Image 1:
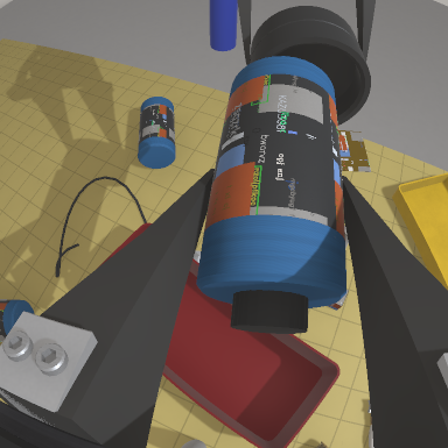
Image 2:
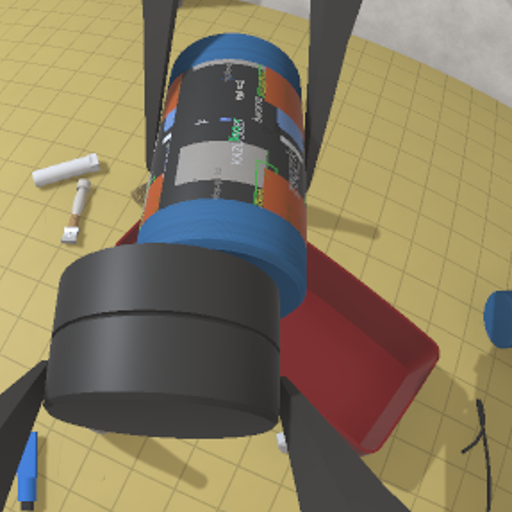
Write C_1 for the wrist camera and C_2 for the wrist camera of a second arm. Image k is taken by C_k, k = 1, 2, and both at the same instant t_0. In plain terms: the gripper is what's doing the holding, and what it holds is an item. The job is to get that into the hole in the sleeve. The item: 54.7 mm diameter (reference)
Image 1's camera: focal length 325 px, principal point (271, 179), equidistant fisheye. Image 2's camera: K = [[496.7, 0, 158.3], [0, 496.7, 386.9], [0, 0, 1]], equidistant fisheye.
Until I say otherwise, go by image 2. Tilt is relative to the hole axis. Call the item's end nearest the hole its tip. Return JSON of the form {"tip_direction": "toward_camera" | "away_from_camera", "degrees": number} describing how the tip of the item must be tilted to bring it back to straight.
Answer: {"tip_direction": "away_from_camera", "degrees": 3}
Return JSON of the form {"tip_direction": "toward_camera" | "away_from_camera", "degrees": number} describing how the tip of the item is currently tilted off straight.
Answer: {"tip_direction": "toward_camera", "degrees": 3}
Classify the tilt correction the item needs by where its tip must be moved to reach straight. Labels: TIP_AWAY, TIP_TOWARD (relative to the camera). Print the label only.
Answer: TIP_AWAY
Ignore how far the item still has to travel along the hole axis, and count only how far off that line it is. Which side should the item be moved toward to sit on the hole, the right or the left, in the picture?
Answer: left
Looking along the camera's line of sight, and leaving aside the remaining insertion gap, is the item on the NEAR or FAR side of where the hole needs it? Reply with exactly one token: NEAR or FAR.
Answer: FAR
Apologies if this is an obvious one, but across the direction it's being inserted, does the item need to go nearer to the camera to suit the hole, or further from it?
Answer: nearer
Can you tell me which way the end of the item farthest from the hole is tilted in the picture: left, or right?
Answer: Right
